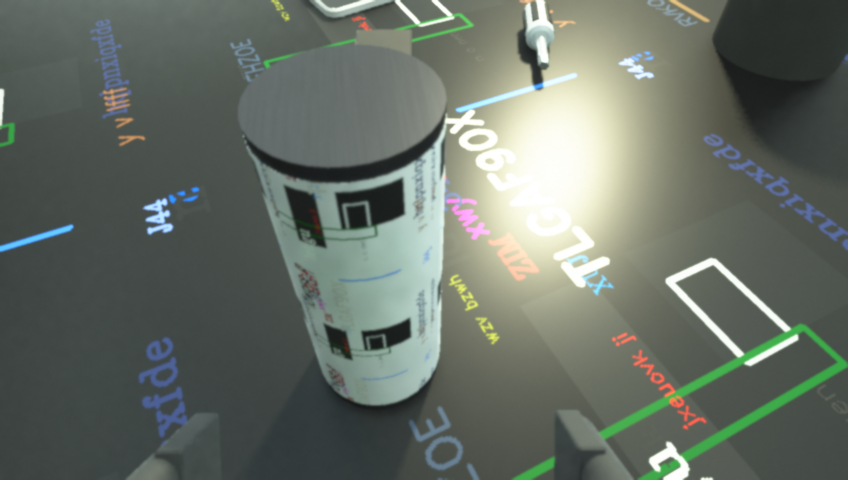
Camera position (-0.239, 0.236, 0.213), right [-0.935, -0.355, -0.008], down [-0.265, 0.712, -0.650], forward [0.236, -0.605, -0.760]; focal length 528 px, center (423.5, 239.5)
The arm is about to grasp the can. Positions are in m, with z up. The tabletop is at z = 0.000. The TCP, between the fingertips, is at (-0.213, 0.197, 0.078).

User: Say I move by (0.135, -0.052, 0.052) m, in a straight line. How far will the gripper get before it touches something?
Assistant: About 0.061 m

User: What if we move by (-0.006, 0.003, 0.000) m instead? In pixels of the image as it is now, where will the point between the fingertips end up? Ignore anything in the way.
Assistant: (403, 467)

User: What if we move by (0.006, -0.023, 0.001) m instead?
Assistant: (400, 361)

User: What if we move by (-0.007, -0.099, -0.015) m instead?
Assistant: (508, 223)

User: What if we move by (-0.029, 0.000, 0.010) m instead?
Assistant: (504, 479)
